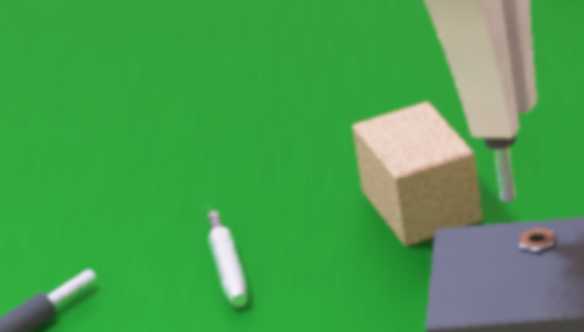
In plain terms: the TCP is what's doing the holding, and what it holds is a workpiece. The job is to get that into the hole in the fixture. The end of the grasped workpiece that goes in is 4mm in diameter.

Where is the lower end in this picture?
[508, 199]
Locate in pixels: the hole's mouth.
[536, 238]
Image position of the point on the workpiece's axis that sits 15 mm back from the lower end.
[501, 150]
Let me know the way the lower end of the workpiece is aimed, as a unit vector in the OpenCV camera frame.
[0.10, 0.89, 0.44]
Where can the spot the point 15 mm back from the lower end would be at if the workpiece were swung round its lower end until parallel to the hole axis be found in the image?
[502, 150]
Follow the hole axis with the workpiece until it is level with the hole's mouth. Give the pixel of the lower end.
[512, 234]
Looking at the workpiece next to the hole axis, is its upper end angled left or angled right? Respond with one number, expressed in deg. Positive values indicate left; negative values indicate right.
1
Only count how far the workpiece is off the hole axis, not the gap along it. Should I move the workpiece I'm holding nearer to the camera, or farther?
I should move it nearer.
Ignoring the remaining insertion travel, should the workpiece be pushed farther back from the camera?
No.
